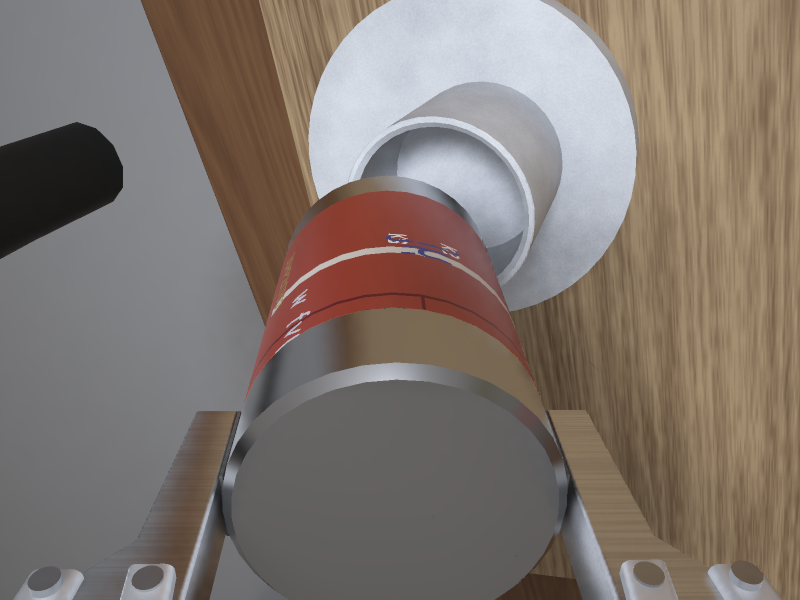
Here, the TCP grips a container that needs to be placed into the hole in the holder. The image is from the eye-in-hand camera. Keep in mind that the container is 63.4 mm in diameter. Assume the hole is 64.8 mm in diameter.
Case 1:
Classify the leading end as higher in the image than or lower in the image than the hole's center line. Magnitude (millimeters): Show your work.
Leading end at (386, 271), hole at (435, 216)
Gap along the axis ≈ 46.3 mm
Pushed straight in, it lands at (430, 221)
Its miss has a component of 5.8 px down in the image
Scale that way ≈ 2.54 px/mm
Offset = 5.8 / 2.54 = 2.3 mm
Answer: 2.3 mm lower
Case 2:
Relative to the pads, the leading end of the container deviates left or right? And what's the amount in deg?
0°
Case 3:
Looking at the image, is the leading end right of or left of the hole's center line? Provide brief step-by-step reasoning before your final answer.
Leading end at (386, 271), hole at (435, 216)
Gap along the axis ≈ 46.3 mm
Pushed straight in, it lands at (430, 221)
Its miss has a component of 5.5 px left
Scale that way ≈ 2.6 px/mm
Offset = 5.5 / 2.6 = 2.1 mm
Answer: Left
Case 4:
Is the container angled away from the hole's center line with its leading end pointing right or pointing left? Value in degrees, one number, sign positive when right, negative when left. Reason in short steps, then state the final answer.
Leading end at (386, 271)
50 mm back along its center line: (389, 354)
If it were straight, that would be at (318, 348)
The difference has a component of 67.1 px right
At about 3.69 px/mm, that's 67.1 / 3.69 = 18.2 mm
Its back end leans asin(18.2 / 50) = 21° that way, so its leading end points left
Answer: -21
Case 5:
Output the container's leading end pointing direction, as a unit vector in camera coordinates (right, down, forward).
[-0.02, -0.46, 0.89]
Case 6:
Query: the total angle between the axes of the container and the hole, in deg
21
